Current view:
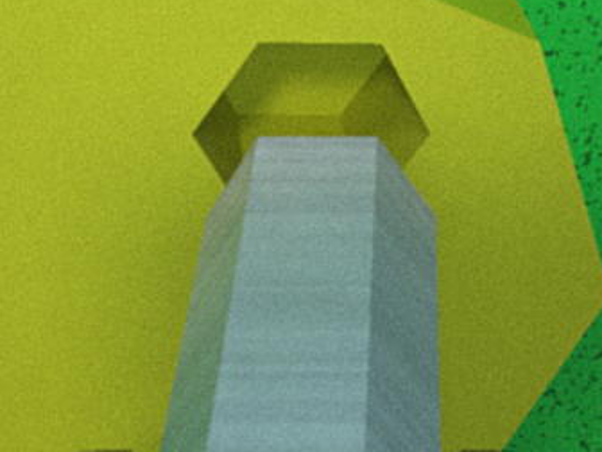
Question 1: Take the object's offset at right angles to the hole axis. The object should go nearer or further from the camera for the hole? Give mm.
Nearer, 9 mm.

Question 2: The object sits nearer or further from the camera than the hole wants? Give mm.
Further, 9 mm.

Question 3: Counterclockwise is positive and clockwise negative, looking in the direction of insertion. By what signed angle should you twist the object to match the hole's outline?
-7°

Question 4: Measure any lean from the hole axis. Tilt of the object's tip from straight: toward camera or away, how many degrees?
Toward, 4°

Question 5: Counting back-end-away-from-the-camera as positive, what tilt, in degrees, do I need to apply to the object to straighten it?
-4 degrees

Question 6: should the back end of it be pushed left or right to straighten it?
right

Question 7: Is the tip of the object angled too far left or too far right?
Too far right
